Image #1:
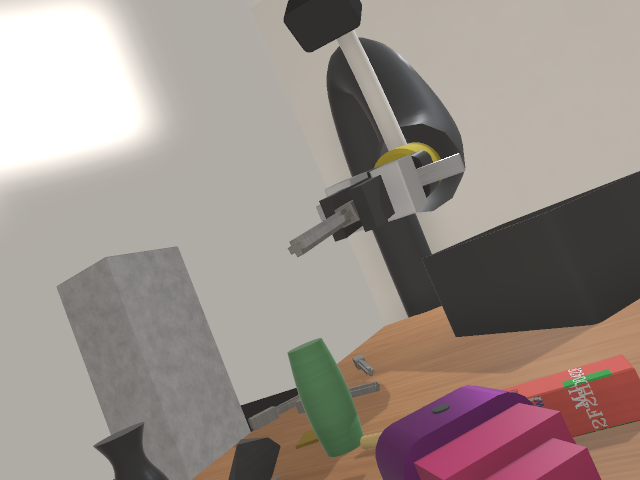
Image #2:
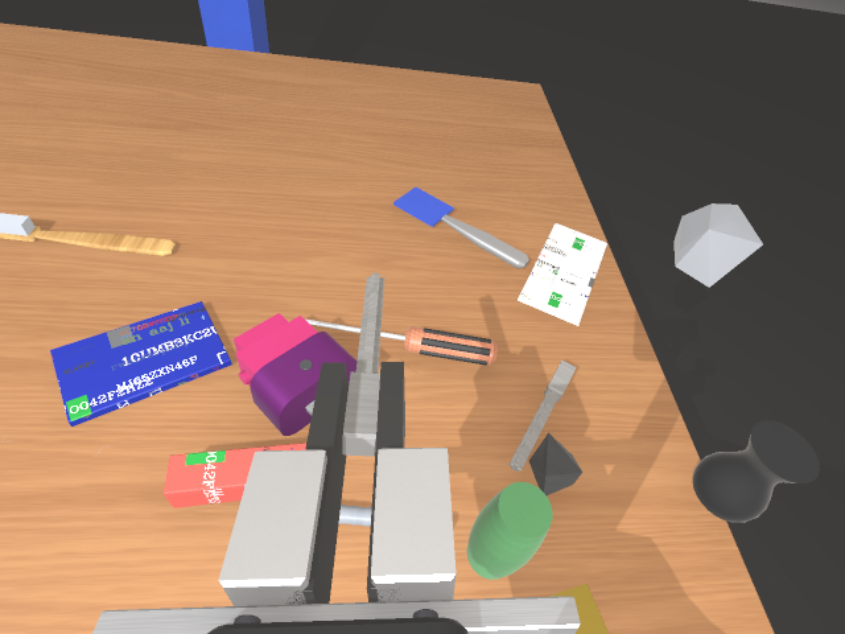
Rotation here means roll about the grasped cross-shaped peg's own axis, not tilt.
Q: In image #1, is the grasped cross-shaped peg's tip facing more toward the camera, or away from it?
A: Toward
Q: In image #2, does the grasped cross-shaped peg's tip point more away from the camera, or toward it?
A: Away
